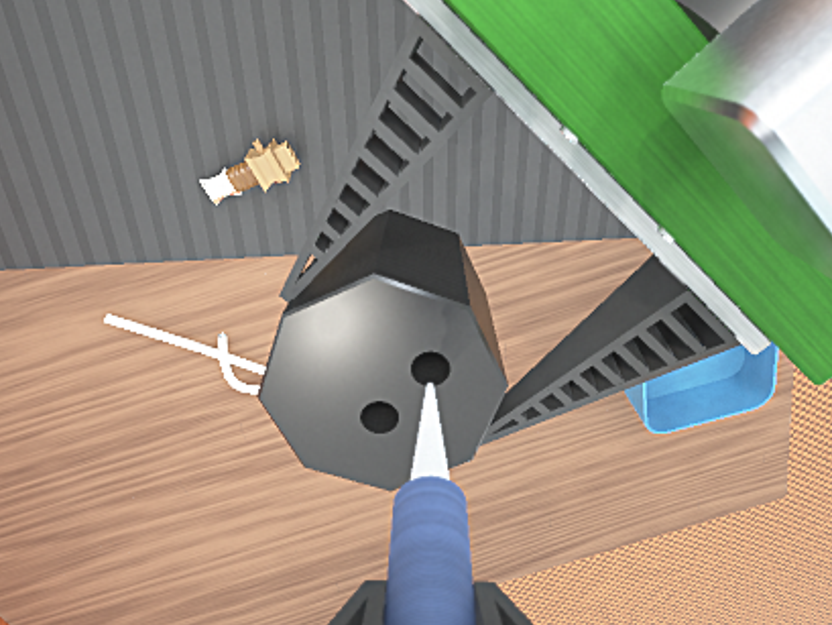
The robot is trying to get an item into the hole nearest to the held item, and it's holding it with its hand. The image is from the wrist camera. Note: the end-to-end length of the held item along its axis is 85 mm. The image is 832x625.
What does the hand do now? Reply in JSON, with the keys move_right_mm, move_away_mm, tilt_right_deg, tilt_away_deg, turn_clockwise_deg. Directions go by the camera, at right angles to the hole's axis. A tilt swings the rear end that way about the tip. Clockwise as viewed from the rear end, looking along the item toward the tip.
{"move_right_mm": 0.2, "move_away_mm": -4.9, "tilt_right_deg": 0, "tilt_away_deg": 0, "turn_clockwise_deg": 0}
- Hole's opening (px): (430, 369)
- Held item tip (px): (430, 386)
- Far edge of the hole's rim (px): (430, 386)
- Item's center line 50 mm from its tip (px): (429, 526)
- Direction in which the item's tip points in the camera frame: [-0.03, -0.35, 0.94]
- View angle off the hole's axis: 31°
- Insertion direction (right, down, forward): [-0.03, -0.35, 0.94]
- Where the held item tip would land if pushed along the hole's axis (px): (430, 384)
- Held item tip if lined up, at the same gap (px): (430, 371)
